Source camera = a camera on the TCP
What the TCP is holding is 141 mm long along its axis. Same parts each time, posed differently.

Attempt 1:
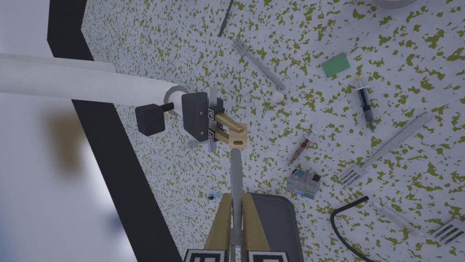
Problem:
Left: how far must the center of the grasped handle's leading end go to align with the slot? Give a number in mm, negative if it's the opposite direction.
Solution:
-2.4
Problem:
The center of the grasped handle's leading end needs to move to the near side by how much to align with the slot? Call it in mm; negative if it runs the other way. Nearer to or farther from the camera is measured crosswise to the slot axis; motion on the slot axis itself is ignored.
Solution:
-4.9
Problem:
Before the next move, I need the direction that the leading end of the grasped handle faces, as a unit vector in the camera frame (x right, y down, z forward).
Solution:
[0.01, -0.37, 0.93]

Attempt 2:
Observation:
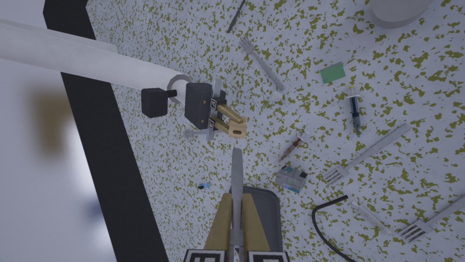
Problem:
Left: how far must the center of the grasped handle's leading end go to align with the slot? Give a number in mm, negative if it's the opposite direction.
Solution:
0.5
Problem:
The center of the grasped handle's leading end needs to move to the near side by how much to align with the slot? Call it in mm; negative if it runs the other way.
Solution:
0.7
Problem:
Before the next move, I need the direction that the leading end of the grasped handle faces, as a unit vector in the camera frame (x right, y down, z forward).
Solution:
[0.03, -0.37, 0.93]

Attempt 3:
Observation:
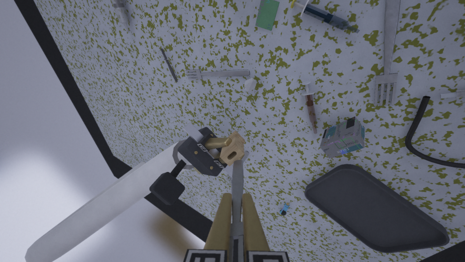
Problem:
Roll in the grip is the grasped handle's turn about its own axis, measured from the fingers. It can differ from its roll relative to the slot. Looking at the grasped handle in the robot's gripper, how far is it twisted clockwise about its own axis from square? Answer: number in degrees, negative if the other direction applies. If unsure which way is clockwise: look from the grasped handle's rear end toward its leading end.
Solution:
-12
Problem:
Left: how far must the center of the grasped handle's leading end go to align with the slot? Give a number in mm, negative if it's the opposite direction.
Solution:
7.4
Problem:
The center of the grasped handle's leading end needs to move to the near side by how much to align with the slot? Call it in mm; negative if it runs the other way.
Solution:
6.0
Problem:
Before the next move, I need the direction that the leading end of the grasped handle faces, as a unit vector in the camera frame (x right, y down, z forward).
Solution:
[0.04, -0.19, 0.98]

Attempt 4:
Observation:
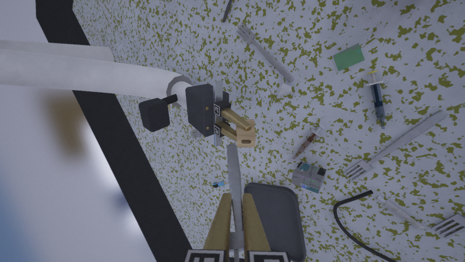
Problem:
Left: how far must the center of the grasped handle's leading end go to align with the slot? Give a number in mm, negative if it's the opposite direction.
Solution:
-17.0
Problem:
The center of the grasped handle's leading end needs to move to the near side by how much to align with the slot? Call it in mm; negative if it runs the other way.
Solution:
-10.9
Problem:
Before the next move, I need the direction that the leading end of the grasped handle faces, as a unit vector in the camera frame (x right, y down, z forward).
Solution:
[-0.05, -0.44, 0.90]

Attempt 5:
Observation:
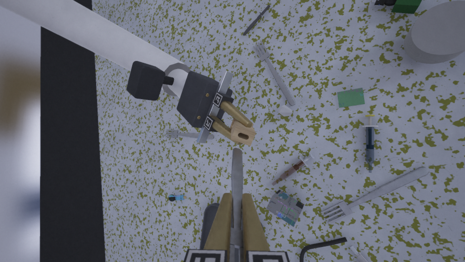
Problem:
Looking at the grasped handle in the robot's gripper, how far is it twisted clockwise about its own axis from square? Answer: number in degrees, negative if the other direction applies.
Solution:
18
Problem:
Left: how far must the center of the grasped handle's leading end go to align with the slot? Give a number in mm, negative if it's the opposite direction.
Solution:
-8.9
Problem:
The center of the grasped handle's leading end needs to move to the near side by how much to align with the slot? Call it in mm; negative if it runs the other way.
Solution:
13.7
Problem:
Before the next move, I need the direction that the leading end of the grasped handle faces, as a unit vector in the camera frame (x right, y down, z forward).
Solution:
[0.03, -0.37, 0.93]

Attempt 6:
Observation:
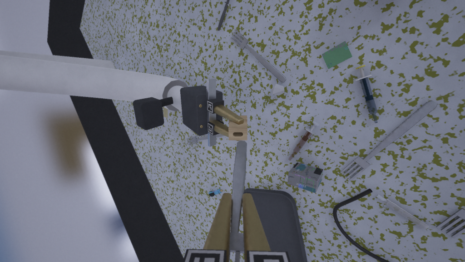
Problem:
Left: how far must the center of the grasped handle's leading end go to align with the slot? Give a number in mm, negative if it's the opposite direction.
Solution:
4.7
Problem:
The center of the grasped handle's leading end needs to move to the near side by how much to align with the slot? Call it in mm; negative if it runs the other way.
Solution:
-2.4
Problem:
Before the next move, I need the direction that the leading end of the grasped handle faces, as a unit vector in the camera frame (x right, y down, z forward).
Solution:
[0.09, -0.48, 0.87]

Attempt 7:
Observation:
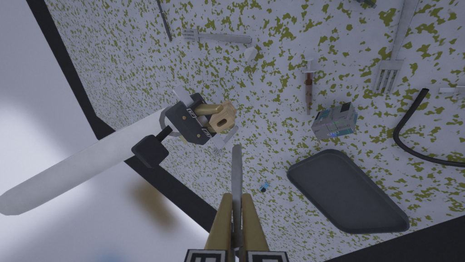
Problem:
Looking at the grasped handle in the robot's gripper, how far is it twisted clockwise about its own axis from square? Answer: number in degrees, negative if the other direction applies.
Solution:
-26
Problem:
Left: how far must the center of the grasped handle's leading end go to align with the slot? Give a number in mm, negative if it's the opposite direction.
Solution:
18.8
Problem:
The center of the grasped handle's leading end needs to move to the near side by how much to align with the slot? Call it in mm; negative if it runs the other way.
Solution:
23.2
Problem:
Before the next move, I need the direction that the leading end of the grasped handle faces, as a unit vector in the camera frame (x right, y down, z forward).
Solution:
[0.02, -0.42, 0.91]

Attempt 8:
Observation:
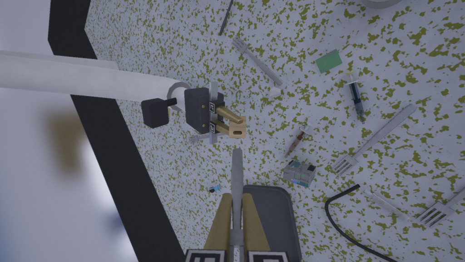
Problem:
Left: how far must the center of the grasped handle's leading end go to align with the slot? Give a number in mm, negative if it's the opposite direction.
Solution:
0.0
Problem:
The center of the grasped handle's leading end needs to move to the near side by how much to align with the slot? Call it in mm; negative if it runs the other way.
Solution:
0.0
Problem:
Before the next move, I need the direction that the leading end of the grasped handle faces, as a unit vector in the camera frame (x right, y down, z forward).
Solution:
[0.03, -0.37, 0.93]
